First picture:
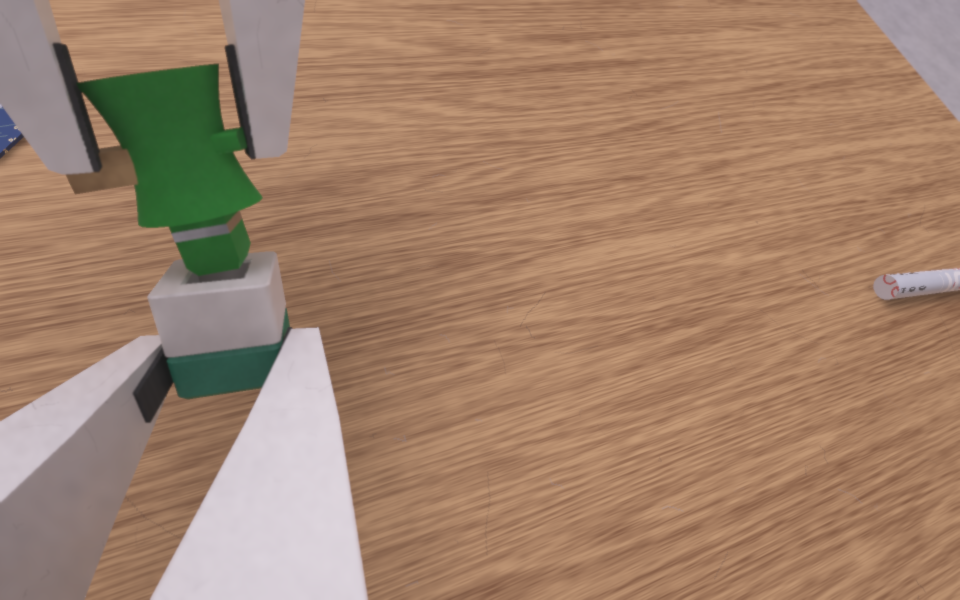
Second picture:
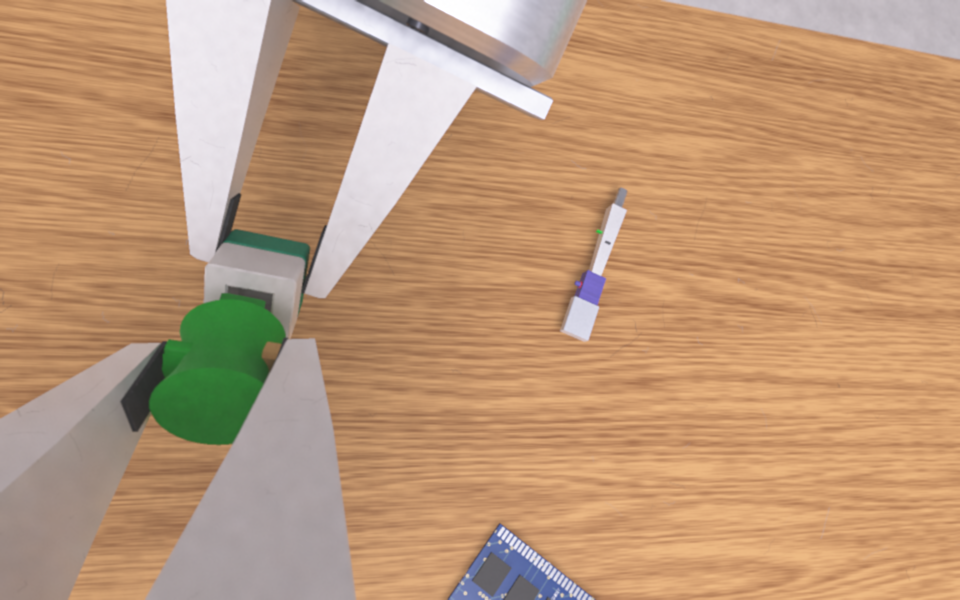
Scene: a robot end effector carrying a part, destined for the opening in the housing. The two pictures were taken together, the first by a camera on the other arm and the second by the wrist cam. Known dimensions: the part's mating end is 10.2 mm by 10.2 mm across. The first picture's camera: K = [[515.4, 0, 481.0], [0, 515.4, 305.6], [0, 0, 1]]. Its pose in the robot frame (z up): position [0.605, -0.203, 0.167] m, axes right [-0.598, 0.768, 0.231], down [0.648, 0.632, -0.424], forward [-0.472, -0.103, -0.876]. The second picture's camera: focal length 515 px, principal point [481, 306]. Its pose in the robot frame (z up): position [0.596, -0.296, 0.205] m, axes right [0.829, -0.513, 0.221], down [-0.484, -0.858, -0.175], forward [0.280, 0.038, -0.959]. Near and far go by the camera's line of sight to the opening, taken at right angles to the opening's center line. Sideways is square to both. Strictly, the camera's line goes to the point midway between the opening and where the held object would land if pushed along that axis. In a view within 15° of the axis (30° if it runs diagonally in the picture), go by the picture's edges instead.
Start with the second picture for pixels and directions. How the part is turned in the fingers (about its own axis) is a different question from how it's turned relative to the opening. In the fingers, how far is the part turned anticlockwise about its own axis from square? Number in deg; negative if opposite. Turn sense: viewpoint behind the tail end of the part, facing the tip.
-20

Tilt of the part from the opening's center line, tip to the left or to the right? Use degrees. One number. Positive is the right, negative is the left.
-7

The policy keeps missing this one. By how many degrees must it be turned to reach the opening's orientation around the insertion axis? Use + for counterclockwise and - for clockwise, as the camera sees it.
6°

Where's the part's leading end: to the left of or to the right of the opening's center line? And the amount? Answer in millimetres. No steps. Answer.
left, 1.5 mm

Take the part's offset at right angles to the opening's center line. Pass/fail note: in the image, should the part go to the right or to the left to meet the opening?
To the right

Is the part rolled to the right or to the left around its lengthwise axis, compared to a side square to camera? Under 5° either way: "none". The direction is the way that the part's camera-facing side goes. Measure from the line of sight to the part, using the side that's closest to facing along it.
none
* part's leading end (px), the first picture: [224, 265]
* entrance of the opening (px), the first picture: [218, 271]
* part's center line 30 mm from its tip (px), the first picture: [165, 113]
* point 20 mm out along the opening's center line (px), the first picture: [194, 173]
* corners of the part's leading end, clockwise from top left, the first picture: [210, 262], [247, 255], [238, 268], [198, 276]
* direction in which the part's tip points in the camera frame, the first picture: [0.13, 0.88, 0.45]
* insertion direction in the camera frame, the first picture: [0.01, 0.91, 0.42]
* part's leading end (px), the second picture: [241, 309]
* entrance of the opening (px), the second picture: [248, 308]
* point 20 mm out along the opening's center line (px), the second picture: [225, 354]
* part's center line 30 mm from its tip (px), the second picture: [222, 386]
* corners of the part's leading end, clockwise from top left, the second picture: [227, 292], [260, 299], [255, 324], [222, 318]
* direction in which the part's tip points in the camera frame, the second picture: [-0.24, -0.53, 0.81]
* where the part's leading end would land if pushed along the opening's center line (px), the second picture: [242, 306]
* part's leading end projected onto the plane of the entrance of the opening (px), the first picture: [225, 270]
